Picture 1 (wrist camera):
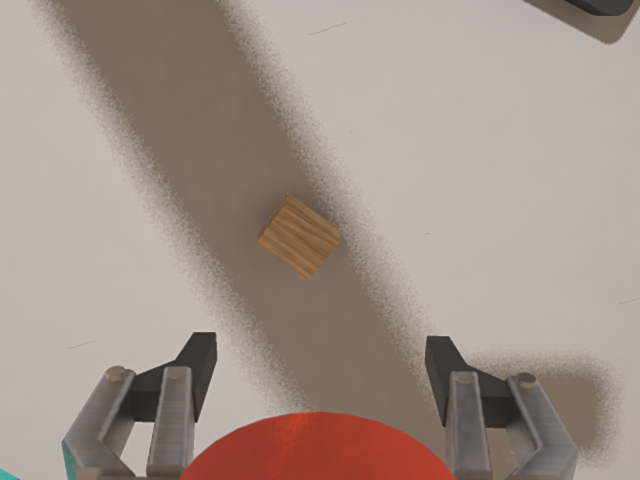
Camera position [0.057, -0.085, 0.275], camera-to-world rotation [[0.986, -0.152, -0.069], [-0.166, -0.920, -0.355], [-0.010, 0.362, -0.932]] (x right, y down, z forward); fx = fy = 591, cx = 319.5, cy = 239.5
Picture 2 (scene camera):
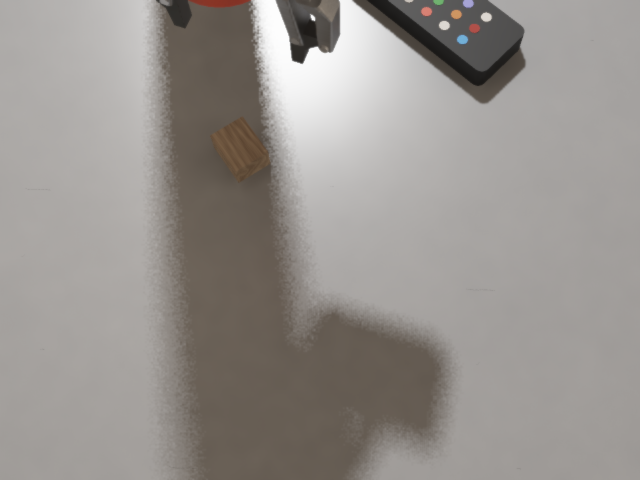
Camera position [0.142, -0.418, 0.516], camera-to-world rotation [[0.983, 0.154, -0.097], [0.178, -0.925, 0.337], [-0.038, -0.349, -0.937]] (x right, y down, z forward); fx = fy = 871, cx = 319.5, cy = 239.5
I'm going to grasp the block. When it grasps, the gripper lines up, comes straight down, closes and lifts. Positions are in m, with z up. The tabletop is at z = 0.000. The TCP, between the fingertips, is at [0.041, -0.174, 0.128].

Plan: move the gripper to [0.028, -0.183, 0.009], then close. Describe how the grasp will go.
It's held firmly, and lifts cleanly.

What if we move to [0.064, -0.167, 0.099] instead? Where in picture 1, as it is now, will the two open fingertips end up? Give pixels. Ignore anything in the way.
[295, 270] and [479, 273]

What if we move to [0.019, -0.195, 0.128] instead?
[162, 414] and [360, 417]

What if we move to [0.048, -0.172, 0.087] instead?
[254, 275] and [425, 278]

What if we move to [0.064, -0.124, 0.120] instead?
[262, 160] and [488, 163]

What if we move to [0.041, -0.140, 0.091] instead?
[212, 196] and [396, 199]

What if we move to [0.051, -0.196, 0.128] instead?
[264, 402] and [464, 406]

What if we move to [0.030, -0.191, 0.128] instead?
[192, 400] and [392, 403]
